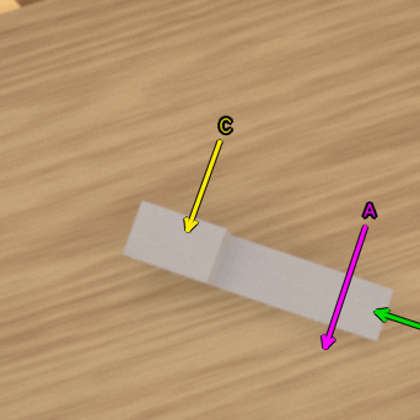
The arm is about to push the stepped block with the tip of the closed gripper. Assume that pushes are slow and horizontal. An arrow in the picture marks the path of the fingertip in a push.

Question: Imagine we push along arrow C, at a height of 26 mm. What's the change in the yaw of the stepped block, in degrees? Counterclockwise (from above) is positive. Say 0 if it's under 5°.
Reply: 23
